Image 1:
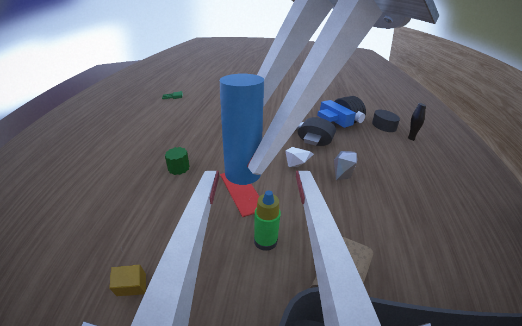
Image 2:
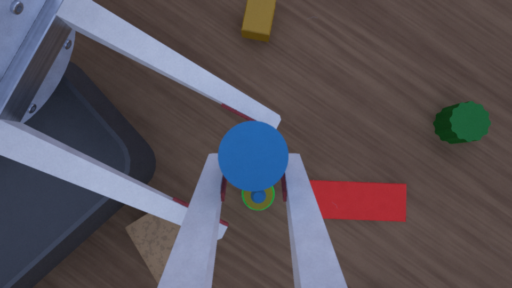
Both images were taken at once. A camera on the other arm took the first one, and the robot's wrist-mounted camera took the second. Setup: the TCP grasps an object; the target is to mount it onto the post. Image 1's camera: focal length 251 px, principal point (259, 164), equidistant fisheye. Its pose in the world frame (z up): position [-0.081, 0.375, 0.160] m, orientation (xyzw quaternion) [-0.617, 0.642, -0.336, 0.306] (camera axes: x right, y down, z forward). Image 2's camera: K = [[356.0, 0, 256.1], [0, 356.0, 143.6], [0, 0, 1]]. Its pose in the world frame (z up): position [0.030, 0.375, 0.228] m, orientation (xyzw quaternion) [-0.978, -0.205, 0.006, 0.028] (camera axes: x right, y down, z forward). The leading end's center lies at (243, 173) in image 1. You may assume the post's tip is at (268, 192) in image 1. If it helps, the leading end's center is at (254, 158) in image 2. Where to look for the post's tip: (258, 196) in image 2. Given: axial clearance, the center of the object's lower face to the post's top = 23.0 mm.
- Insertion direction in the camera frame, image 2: [0.00, 0.06, 1.00]
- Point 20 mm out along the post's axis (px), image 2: (258, 201)
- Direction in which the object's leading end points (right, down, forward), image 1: [-0.02, 0.81, 0.59]
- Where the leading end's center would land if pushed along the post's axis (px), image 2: (254, 159)
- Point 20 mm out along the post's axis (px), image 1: (270, 167)
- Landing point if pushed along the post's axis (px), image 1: (243, 203)
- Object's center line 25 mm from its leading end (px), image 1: (242, 133)
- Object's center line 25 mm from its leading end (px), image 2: (253, 157)
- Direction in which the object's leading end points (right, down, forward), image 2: [0.00, 0.06, 1.00]
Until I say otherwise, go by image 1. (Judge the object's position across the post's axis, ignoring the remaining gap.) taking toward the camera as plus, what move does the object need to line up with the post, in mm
-10 mm
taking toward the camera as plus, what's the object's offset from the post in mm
+10 mm
